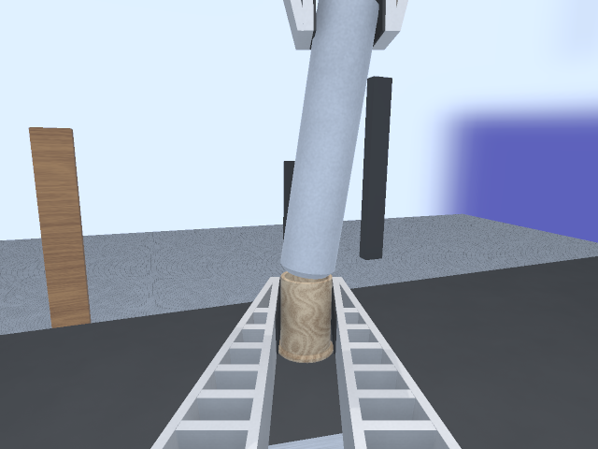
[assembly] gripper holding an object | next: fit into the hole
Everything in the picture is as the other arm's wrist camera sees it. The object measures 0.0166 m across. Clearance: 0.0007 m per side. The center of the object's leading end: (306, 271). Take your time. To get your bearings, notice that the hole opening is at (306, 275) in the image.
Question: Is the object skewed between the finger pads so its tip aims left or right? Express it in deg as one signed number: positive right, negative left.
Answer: -9
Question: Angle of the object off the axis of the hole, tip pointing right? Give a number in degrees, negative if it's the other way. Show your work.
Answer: Tip at (306, 271)
50 mm back along its center line: (333, 102)
If it were straight, that would be at (310, 100)
The difference has a component of 23.0 px right
At about 3.54 px/mm, that's 23.0 / 3.54 = 6.5 mm
Its rear end leans asin(6.5 / 50) = 7° that way, so its tip points left
Answer: -7
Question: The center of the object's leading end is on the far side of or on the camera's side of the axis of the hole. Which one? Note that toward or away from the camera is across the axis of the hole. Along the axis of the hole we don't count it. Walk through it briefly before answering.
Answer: Tip at (306, 271), hole at (306, 275)
Gap along the axis ≈ 12.5 mm
Pushed straight in, it lands at (305, 311)
Its miss has a component of 34.8 px towards the camera
Scale that way ≈ 0.92 px/mm
Offset = 34.8 / 0.92 = 37.8 mm
Answer: camera's side
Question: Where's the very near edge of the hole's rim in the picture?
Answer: (306, 282)
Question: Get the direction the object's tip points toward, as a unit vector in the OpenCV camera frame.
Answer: [-0.15, 0.97, 0.17]
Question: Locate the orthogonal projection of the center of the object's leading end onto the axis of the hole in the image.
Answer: (307, 245)
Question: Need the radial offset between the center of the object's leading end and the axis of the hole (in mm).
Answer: 37.8
